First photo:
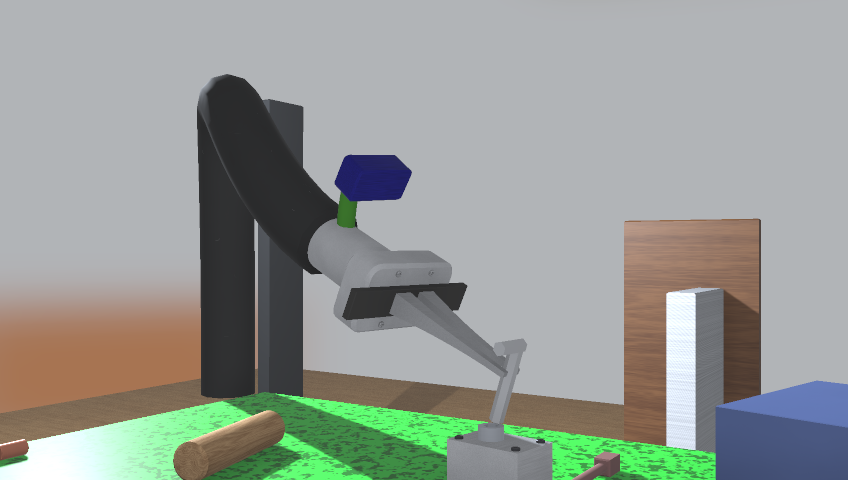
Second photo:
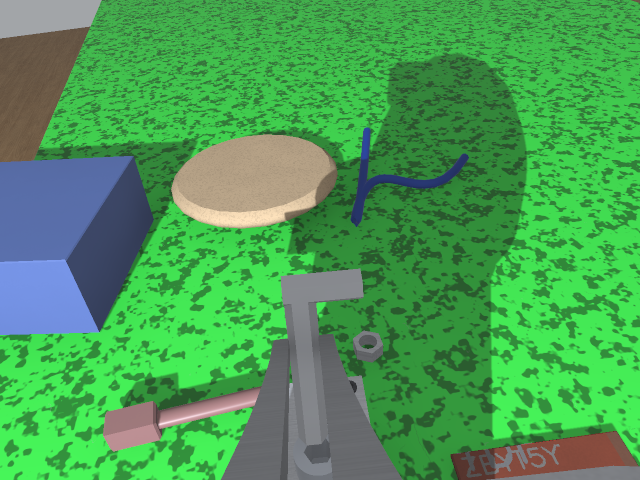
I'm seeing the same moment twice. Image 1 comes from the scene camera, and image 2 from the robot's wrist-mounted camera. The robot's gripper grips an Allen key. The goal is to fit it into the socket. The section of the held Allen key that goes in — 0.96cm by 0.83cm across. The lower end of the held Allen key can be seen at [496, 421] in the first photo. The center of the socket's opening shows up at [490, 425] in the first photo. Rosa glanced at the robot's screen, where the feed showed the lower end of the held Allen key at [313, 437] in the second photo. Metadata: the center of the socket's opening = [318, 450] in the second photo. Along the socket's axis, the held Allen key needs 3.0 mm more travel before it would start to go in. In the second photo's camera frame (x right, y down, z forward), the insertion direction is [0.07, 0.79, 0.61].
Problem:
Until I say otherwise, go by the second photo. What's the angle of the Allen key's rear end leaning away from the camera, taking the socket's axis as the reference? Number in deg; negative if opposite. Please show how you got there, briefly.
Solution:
If it were straight, the Allen key would be seen about 32° from end-on
It's seen about 51° from end-on
Its rear end leans 51 - 32 = 19° farther from the camera, so its tip points closer to the camera
Final answer: 19
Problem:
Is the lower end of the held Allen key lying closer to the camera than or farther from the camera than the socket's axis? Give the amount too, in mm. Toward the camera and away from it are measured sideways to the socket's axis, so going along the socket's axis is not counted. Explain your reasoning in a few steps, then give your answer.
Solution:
The second photo: tip at [313, 437], socket at [318, 450]
The first photo: tip at [496, 421], socket at [490, 425]
Let g be the gap along the axis, d the offset away from the second photo's camera, and s the offset to the right in the second photo
s ≈ -1.2 mm
In the second photo it looks 4.2 mm out along the axis: 0.51 g + 0.86 d + 0.01 s = 4.2
In the first photo it looks 2.7 mm out along the axis: 0.98 g - 0.12 d - 0.17 s = 2.7
Solving: g = 2.9 mm, d = 3.2 mm
Final answer: farther, 3.2 mm
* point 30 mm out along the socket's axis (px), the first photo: [491, 379]
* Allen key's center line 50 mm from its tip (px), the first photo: [515, 350]
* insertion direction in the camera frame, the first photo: [0.00, 1.00, 0.00]
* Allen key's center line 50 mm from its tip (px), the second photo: [299, 298]
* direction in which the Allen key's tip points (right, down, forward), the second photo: [0.08, 0.94, 0.32]
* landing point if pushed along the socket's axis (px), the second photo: [314, 442]
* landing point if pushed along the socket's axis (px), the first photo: [495, 425]
